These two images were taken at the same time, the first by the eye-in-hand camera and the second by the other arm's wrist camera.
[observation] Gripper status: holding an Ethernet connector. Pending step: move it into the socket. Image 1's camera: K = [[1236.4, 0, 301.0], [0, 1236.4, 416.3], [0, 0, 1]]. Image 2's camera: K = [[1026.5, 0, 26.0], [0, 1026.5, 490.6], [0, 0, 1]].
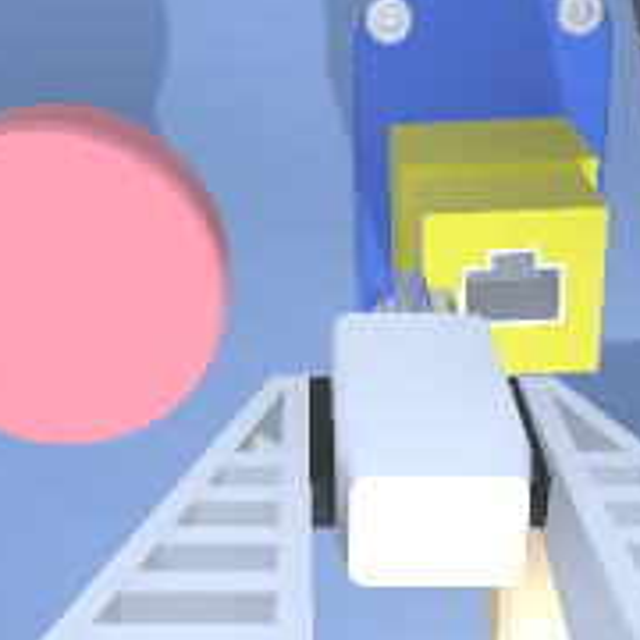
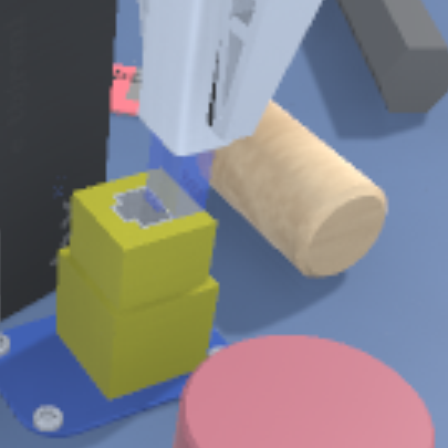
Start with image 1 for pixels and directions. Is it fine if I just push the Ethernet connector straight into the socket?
Not yet. Twist the Ethernet connector 3° counterclockwise, as seen from its back end. Shift the Ethernet connector 14.0 mm right and 6.8 mm to the far side. Then push it straight in.
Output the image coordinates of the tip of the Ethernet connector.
(400, 313)
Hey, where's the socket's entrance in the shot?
(512, 295)
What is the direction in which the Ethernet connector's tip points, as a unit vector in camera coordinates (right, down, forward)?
[0.01, -0.44, 0.90]
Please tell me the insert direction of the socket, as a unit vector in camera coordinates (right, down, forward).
[0.01, -0.44, 0.90]
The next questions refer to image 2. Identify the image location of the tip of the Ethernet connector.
(175, 199)
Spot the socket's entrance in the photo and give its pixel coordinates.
(143, 207)
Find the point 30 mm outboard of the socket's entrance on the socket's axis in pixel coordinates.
(157, 73)
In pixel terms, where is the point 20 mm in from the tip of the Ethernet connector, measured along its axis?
(187, 105)
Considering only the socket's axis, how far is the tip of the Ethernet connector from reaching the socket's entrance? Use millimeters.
11.9 mm
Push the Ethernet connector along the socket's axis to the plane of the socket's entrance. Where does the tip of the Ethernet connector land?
(169, 249)
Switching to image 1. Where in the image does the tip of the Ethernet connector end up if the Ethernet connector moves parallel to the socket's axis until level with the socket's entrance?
(394, 279)
